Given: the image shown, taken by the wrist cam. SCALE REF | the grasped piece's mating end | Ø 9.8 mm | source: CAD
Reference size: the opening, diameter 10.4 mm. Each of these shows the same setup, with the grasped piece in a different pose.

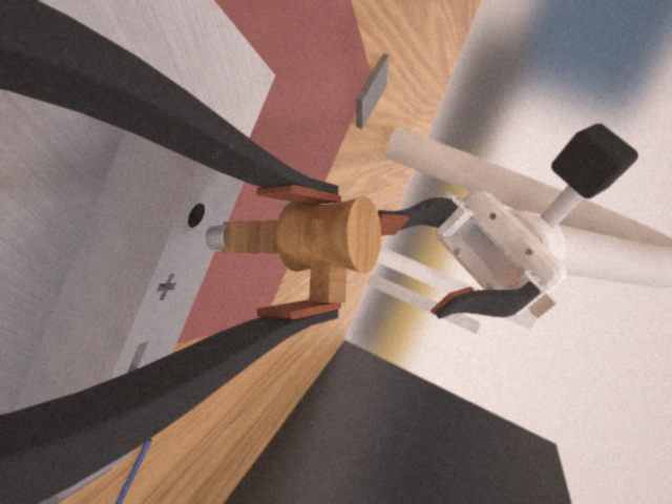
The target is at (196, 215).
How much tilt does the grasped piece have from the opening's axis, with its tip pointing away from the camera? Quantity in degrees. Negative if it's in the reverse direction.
21.5

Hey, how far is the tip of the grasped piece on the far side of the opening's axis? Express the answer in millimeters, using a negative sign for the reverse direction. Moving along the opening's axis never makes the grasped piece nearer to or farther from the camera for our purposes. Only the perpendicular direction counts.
-1
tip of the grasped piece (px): (214, 238)
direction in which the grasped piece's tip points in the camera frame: [-0.87, 0.00, 0.49]

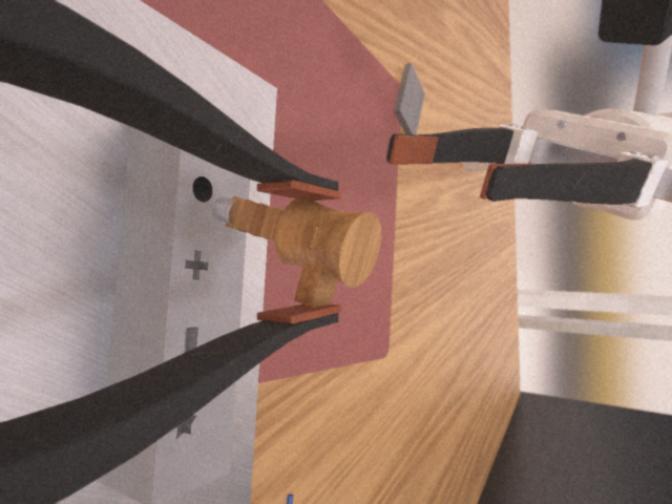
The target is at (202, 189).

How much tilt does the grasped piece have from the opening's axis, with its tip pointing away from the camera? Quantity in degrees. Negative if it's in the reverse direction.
3.6

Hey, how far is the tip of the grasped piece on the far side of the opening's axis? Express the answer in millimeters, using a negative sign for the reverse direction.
-3
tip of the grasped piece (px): (221, 208)
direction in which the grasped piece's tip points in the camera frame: [-0.81, -0.25, 0.53]

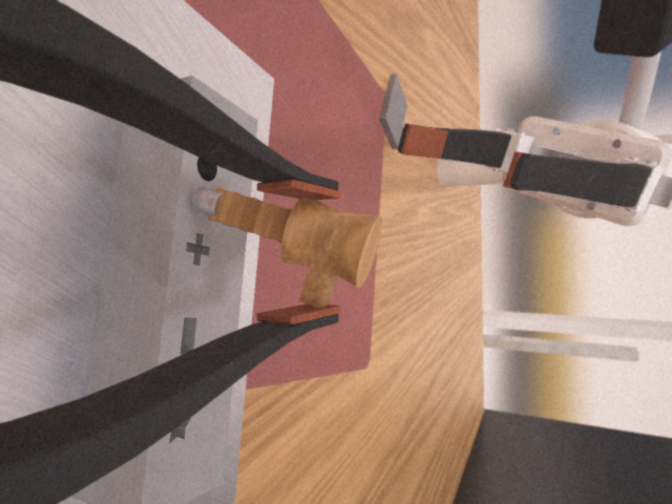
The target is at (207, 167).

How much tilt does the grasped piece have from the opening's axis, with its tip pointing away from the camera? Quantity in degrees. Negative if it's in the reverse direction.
-7.7

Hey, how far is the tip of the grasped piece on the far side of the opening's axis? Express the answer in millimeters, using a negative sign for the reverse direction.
-8
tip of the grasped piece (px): (200, 199)
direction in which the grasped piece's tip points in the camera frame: [-0.92, -0.30, 0.25]

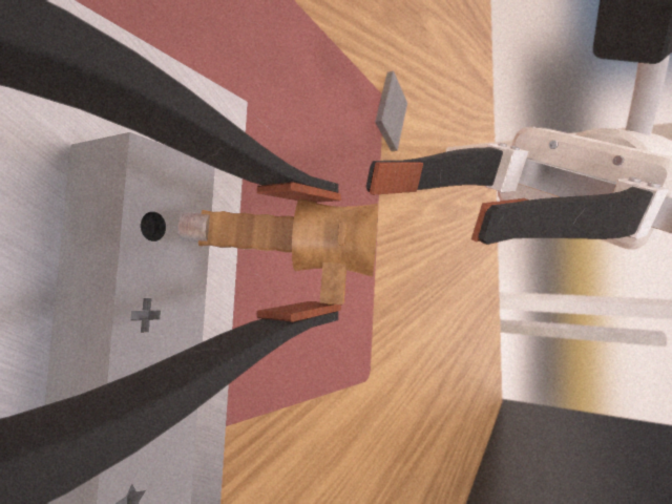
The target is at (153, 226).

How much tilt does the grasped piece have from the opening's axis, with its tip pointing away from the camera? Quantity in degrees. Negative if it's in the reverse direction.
-25.5

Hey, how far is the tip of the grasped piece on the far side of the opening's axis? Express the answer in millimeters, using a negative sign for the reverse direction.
2
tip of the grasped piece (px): (184, 226)
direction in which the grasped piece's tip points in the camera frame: [-1.00, -0.07, 0.07]

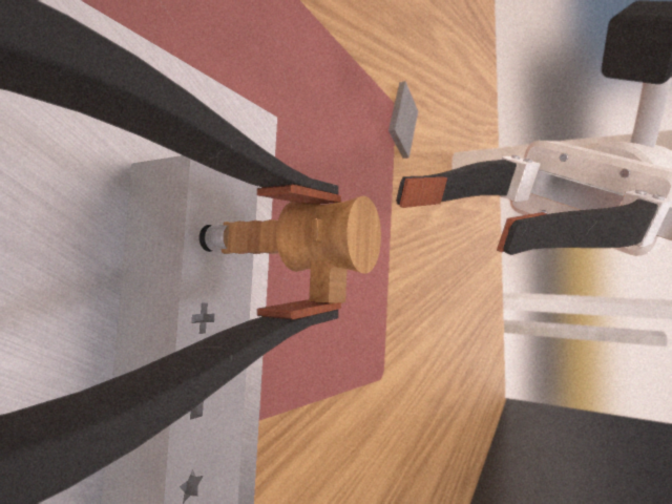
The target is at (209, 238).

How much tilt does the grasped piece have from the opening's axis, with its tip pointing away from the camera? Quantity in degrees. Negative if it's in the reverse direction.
0.0

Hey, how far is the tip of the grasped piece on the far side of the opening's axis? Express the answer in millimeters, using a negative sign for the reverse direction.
0
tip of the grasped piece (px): (214, 238)
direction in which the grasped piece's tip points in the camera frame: [-0.87, 0.00, 0.49]

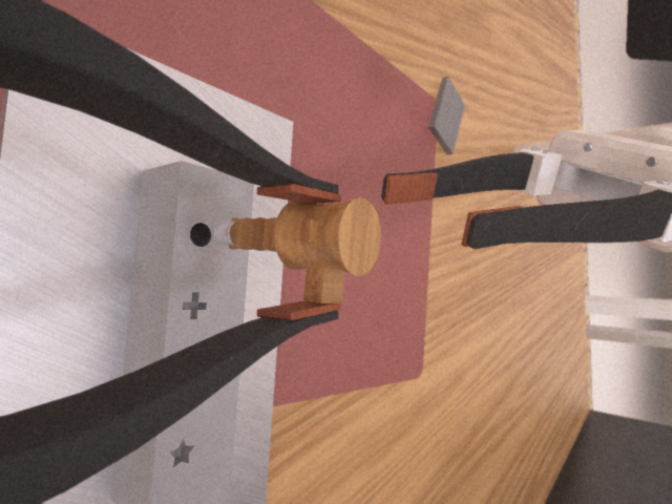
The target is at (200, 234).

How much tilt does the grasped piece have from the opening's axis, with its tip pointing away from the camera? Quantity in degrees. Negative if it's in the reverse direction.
-4.6

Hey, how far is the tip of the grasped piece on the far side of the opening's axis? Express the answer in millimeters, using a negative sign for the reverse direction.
-4
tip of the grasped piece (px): (223, 233)
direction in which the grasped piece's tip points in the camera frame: [-0.81, -0.04, 0.59]

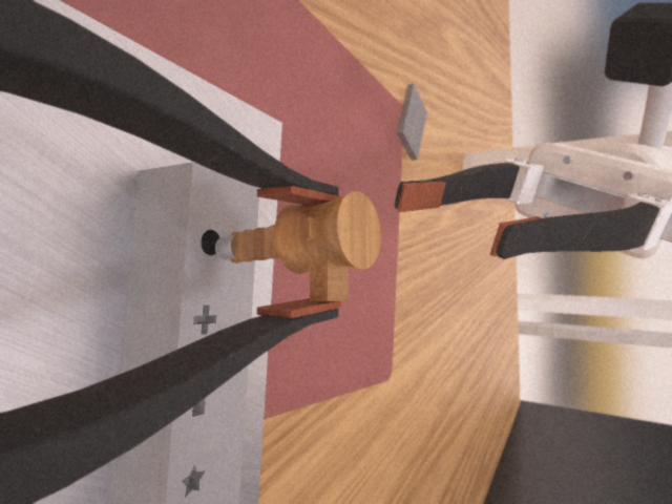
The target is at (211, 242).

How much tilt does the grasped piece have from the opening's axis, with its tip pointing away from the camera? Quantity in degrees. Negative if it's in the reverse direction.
4.8

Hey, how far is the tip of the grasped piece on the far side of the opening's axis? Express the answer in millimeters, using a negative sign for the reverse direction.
1
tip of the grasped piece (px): (225, 248)
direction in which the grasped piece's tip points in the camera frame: [-0.80, 0.09, 0.59]
